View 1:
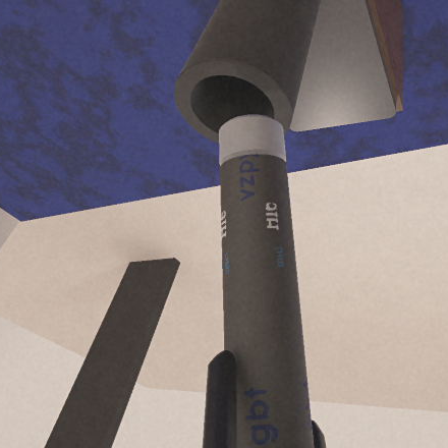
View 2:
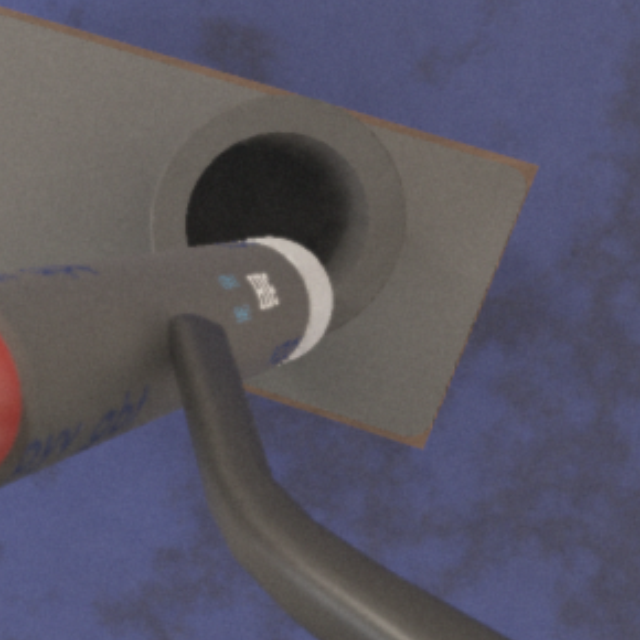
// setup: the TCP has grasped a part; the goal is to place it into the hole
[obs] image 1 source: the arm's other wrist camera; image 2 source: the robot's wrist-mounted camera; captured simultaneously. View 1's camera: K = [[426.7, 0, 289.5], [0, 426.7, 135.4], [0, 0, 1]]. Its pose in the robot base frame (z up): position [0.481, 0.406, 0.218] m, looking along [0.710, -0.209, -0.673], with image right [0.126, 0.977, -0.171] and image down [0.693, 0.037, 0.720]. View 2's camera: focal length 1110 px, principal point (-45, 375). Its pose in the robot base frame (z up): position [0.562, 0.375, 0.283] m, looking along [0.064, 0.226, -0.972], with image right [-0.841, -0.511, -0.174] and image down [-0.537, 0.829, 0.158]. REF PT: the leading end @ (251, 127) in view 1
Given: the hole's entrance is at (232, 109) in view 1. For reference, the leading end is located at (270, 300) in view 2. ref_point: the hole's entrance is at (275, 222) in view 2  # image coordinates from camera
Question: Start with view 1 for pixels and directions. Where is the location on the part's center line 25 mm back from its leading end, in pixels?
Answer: (258, 242)
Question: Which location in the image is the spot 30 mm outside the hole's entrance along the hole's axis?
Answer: (191, 213)
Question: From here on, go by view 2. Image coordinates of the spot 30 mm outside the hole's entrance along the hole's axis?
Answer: (310, 230)
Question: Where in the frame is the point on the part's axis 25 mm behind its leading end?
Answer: (185, 323)
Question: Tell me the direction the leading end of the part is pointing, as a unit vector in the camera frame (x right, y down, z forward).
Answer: [0.55, -0.14, 0.82]
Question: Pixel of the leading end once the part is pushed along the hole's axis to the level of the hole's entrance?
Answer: (263, 293)
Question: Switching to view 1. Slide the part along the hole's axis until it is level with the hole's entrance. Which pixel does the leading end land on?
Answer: (260, 99)
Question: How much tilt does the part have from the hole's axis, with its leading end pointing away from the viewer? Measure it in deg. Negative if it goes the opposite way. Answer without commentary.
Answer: -13
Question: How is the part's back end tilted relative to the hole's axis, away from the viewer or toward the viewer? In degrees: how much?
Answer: 13° away
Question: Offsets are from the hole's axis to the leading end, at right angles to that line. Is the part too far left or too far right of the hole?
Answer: right
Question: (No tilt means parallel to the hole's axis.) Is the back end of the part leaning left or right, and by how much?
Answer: Right, 20°
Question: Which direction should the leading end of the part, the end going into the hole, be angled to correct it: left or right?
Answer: right
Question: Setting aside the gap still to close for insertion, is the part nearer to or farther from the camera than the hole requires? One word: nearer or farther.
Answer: nearer
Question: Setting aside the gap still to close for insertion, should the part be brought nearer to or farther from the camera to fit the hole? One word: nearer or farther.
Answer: farther
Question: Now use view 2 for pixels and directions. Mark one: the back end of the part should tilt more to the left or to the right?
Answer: right
